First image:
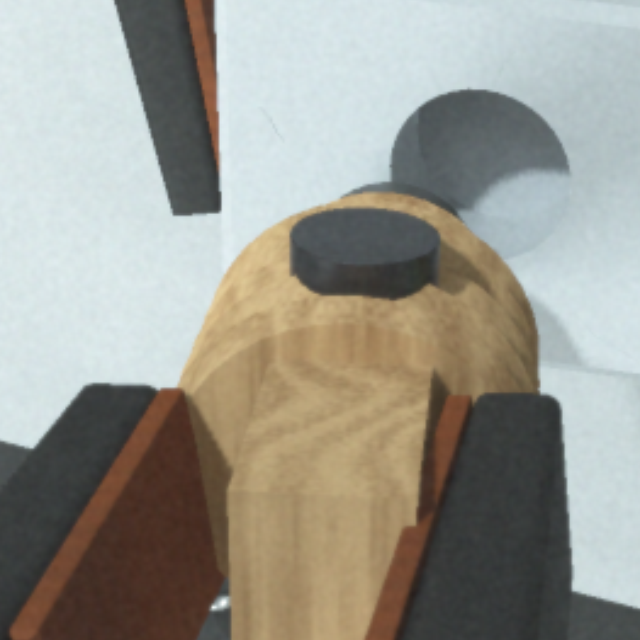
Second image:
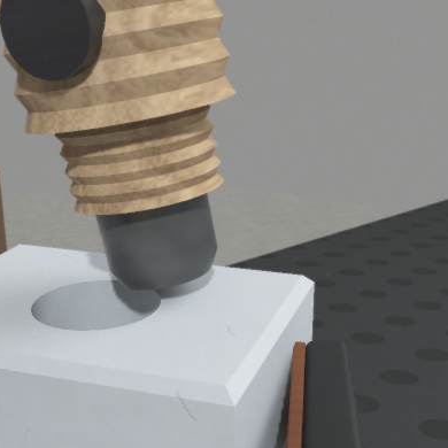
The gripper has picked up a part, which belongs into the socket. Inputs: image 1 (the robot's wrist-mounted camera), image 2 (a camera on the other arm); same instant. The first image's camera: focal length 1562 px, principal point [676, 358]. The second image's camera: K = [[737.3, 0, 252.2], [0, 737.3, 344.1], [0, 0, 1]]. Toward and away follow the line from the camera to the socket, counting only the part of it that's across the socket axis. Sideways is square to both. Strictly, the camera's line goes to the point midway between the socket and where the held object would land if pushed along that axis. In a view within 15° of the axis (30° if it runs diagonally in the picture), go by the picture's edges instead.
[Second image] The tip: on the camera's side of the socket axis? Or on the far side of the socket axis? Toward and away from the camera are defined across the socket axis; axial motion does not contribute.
Far side

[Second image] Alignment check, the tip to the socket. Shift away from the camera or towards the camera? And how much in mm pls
Towards, 3.5 mm

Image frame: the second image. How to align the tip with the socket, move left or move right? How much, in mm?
Left, 11.2 mm

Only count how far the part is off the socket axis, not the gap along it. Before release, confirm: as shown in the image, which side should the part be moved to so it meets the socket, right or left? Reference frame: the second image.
Left

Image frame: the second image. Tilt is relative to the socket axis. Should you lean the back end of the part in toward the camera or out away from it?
toward

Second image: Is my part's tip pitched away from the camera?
No.

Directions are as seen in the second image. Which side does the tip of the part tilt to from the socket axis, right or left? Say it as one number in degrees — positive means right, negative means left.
+9
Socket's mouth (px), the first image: [480, 177]
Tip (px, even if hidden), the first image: [395, 247]
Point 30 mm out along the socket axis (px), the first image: [416, 292]
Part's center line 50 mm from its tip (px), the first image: [348, 492]
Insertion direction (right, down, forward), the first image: [0.08, -0.45, 0.89]
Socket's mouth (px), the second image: [96, 303]
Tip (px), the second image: [167, 273]
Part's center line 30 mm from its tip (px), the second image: [123, 75]
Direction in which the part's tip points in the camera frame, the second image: [0.16, 0.90, 0.40]
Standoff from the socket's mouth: 3.0 mm
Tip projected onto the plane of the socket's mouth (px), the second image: [167, 290]
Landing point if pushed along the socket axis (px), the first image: [401, 237]
